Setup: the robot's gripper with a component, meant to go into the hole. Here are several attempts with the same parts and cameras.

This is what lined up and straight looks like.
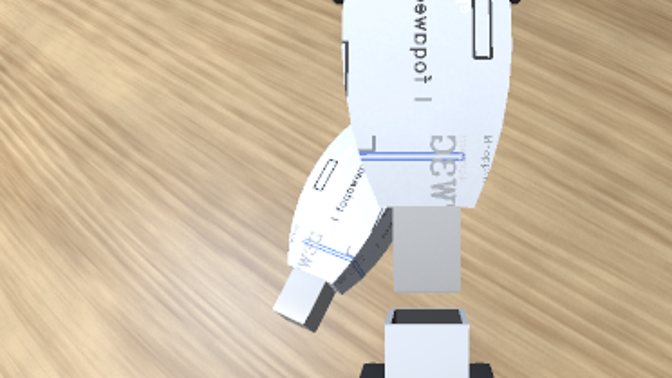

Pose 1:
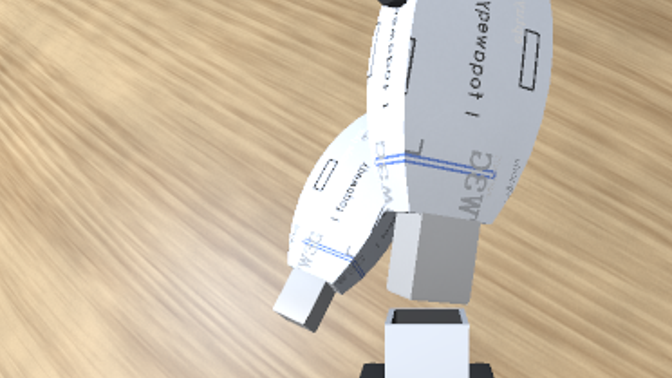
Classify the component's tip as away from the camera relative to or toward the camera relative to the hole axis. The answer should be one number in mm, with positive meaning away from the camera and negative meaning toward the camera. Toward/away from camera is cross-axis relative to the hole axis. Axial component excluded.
+0.1
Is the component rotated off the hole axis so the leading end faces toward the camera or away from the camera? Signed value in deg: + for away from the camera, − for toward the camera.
-4
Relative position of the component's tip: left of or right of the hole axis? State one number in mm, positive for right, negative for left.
0.0
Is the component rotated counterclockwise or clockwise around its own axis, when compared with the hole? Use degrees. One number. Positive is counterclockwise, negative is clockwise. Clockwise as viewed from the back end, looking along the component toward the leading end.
+25
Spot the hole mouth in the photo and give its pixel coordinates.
[426, 316]
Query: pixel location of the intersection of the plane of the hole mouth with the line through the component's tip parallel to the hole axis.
[426, 315]
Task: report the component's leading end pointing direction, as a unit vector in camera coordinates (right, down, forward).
[-0.14, 0.99, 0.00]

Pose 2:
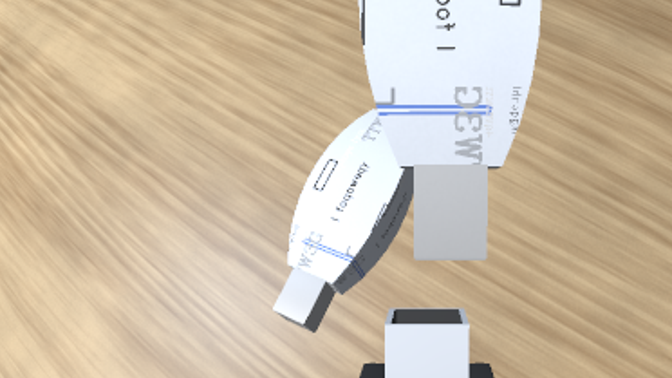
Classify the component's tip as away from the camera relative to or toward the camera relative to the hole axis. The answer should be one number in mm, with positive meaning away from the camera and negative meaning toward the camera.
-9.7
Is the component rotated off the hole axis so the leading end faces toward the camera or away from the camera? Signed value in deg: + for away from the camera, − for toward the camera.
0
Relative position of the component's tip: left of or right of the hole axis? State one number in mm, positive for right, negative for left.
+4.6
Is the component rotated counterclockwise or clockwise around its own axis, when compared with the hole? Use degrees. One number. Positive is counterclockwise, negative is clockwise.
-2
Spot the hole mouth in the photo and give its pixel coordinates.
[426, 316]
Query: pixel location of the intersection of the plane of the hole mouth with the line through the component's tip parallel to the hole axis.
[449, 326]
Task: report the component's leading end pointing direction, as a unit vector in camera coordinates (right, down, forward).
[0.00, 1.00, 0.07]

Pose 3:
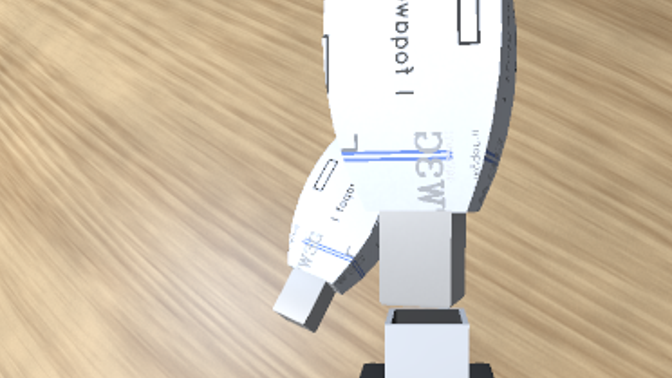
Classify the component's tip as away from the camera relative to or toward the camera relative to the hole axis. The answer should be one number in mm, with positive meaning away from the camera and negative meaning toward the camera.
-11.6
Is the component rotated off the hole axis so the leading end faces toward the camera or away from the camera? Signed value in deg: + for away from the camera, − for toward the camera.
-1
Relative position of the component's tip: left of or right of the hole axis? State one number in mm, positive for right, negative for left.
-0.5
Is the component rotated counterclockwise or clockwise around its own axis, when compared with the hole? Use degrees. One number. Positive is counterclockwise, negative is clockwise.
-15
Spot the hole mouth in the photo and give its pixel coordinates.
[426, 316]
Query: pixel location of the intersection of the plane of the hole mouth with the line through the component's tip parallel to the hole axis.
[424, 328]
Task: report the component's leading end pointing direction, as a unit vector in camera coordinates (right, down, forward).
[-0.01, 1.00, 0.05]

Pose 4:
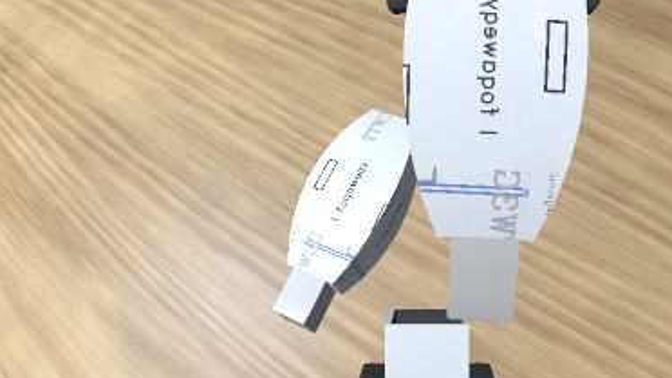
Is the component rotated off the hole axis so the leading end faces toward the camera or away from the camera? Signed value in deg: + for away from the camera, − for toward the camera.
+10
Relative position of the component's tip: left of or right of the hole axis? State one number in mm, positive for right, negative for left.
+10.8
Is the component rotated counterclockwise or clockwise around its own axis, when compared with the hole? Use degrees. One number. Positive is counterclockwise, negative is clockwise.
-3
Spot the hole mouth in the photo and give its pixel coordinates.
[426, 316]
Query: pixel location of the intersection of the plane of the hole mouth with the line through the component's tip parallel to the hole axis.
[478, 316]
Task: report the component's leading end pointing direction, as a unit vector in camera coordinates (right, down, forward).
[-0.03, 0.97, 0.24]

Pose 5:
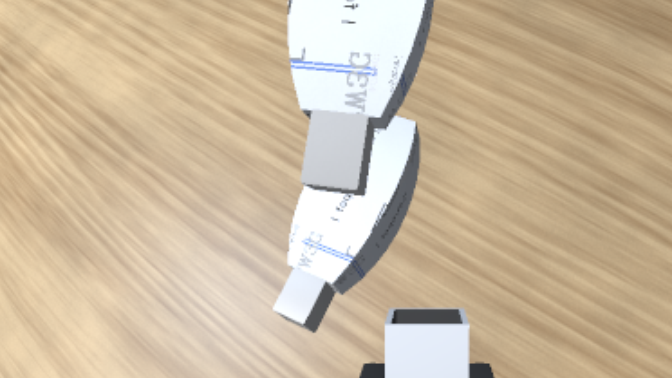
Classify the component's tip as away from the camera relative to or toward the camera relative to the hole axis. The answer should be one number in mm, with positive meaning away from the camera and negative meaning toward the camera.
+16.8
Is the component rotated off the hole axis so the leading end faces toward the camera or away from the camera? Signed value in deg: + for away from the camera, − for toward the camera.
-5
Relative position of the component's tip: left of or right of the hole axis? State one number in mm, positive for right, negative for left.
-20.1
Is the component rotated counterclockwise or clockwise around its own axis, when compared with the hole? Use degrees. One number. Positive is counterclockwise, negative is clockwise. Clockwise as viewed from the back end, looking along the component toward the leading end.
-2
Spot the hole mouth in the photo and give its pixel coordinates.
[426, 316]
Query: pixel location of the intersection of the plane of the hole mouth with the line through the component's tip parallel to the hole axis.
[335, 301]
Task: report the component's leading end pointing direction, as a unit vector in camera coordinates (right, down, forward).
[-0.13, 0.99, -0.04]

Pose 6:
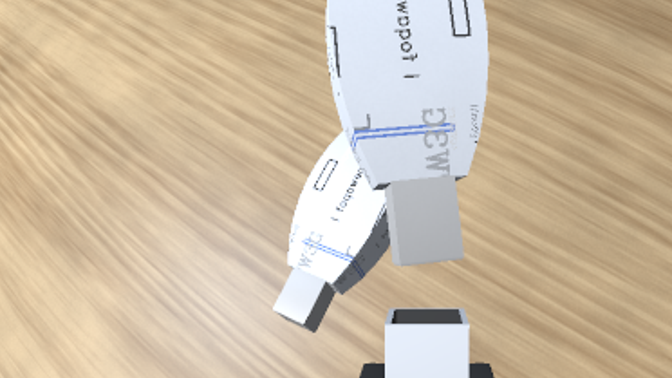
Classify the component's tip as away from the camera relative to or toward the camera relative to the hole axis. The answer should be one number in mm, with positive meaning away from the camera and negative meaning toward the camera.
+2.9
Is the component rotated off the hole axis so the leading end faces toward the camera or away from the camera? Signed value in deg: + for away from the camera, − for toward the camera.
-5
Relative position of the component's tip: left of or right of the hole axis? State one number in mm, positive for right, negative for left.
+0.1
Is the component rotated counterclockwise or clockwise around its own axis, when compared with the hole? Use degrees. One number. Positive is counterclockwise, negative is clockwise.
+10
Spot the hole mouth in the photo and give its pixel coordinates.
[426, 316]
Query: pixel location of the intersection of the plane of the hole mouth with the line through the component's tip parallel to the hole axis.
[427, 313]
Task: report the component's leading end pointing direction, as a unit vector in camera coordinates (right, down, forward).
[0.11, 0.99, -0.01]

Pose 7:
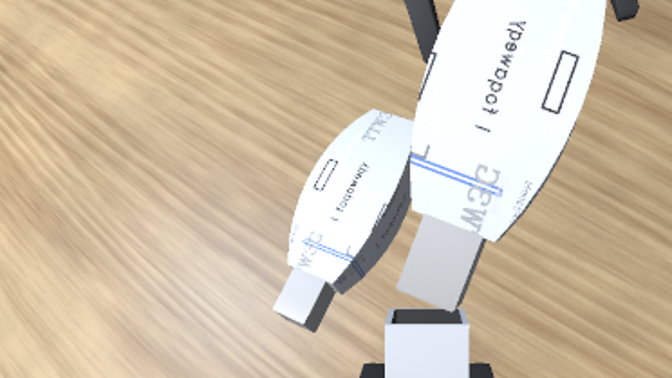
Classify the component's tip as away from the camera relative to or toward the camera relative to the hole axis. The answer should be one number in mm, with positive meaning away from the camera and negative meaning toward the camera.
+6.6
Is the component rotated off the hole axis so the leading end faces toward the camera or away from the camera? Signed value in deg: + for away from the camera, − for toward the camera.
+1
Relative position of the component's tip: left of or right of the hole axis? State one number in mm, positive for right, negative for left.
+0.6
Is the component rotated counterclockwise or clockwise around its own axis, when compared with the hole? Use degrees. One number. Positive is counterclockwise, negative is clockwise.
-11
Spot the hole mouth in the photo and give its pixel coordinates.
[426, 316]
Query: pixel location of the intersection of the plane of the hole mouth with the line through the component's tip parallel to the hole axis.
[429, 309]
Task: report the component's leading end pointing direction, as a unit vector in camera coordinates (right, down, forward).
[-0.35, 0.93, 0.07]
